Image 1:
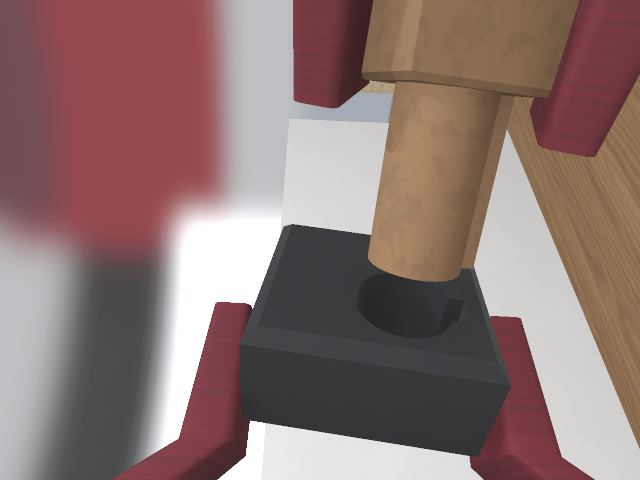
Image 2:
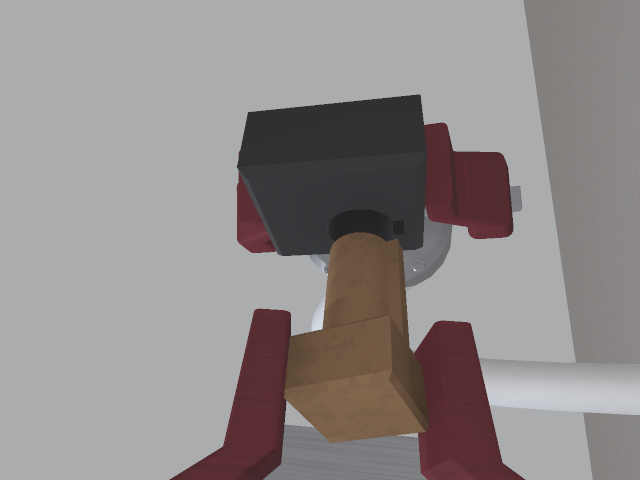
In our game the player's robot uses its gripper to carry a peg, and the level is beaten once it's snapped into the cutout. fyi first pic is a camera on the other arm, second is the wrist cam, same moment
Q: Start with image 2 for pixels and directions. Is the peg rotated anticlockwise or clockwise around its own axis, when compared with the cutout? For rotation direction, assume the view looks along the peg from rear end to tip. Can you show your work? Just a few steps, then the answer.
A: Across its tip, its midline runs from (328, 264) to (395, 245)
Matched to the cutout, that would run from (325, 256) to (397, 253)
So it's rolled about 18° anticlockwise
=> Anticlockwise
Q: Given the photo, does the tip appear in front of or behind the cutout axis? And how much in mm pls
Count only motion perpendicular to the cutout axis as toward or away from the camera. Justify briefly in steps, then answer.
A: Image 2: tip at (360, 255), cutout at (360, 229)
Image 1: tip at (413, 262), cutout at (403, 302)
Let g be the gap along the axis, d the offset away from image 2's camera, and s the offset to the right in image 2
s ≈ 0.0 mm
In image 2 it looks 6.5 mm out along the axis: 0.82 g + 0.57 d = 6.5
In image 1 it looks 7.1 mm out along the axis: 0.79 g - 0.61 d + 0.06 s = 7.1
Solving: g = 8.4 mm, d = -0.7 mm
=> 0.7 mm in front
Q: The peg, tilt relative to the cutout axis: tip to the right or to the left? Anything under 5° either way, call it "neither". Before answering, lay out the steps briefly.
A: Tip at (360, 255)
30 mm back along its center line: (358, 358)
If it were straight, that would be at (361, 373)
The difference has a component of 3.1 px to the left
At about 4.76 px/mm, that's 3.1 / 4.76 = 0.7 mm
Its rear end leans asin(0.7 / 30) = 1° that way, so its tip points to the right
=> neither
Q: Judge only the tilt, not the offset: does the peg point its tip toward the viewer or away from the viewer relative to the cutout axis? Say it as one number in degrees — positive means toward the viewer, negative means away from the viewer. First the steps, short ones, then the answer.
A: If it were straight, the peg would be seen about 59° from end-on
It's seen about 45° from end-on
Its rear end leans 59 - 45 = 14° toward the viewer, so its tip points away from the viewer
=> -14
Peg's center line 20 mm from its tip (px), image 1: (436, 145)
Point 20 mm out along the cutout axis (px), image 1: (428, 204)
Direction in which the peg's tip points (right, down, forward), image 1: [-0.12, 0.94, 0.31]
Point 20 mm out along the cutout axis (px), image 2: (361, 298)
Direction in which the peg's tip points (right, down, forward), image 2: [0.09, -0.68, 0.73]
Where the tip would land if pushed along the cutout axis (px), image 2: (360, 228)
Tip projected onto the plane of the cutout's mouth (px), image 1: (403, 300)
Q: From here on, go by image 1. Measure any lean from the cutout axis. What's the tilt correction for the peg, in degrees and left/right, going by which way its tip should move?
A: 3° left
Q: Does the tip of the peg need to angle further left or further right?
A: Further left
